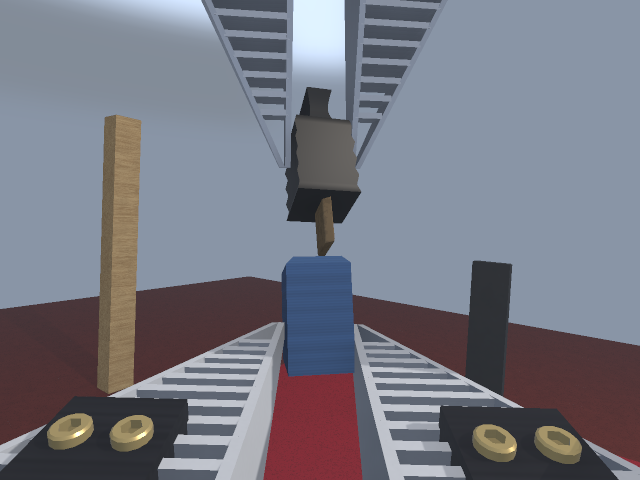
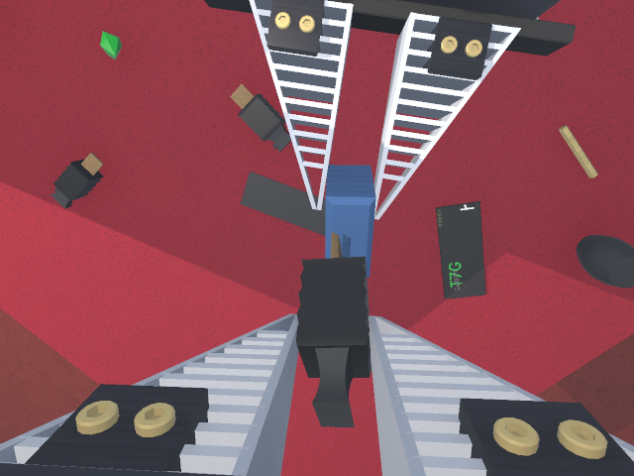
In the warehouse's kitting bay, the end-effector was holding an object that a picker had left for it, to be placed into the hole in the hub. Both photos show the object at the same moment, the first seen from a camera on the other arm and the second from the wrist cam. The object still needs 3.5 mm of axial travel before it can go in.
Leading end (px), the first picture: (325, 249)
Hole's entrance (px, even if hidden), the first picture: (312, 263)
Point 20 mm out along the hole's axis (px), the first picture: (310, 199)
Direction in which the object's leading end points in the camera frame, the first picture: [0.06, 0.90, -0.43]
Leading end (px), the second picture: (337, 244)
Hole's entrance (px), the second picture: (346, 250)
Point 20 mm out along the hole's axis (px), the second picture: (347, 287)
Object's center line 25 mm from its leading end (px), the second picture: (336, 308)
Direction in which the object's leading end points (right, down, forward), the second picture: [0.05, -0.73, 0.68]
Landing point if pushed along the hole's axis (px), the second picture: (337, 239)
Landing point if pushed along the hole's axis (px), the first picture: (325, 261)
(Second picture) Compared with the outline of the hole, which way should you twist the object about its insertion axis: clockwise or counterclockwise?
Twist it clockwise.
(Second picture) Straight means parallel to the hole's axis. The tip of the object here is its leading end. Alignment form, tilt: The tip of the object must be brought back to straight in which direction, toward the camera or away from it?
The tip must be brought back 15° away from the camera.
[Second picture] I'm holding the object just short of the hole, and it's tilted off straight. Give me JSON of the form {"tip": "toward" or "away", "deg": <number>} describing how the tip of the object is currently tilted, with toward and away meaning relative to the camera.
{"tip": "toward", "deg": 15}
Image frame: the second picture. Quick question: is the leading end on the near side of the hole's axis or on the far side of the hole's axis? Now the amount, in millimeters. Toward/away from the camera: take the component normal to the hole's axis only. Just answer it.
4.8 mm to the near side
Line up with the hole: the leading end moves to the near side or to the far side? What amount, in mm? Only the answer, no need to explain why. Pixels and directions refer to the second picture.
4.8 mm to the far side
